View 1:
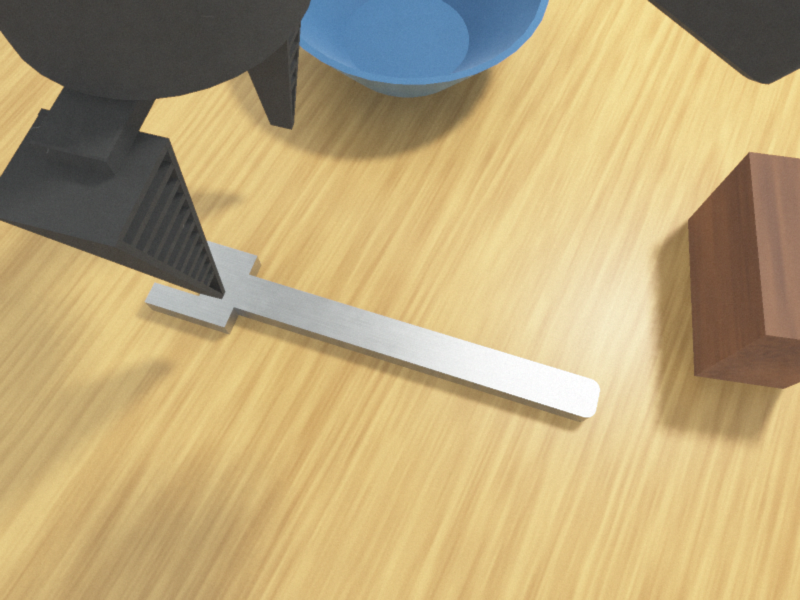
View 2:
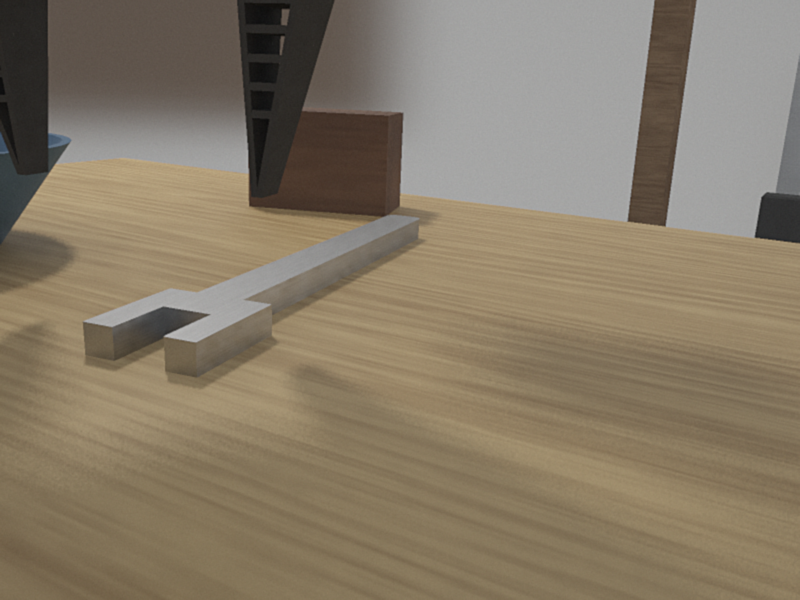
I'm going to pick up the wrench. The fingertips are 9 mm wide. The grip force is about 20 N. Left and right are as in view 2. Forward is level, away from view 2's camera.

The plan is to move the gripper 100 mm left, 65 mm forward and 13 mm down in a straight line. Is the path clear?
No
